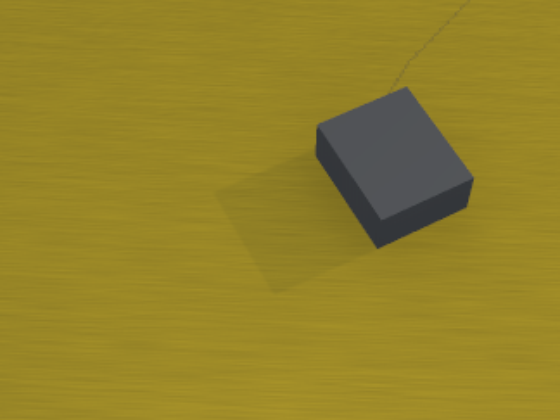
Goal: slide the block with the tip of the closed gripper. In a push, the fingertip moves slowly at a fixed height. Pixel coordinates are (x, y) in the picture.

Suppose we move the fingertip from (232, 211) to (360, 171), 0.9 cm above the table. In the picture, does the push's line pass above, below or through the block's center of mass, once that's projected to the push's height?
Through it

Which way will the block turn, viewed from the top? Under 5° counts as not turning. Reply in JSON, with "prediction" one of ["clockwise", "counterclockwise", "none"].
{"prediction": "none"}
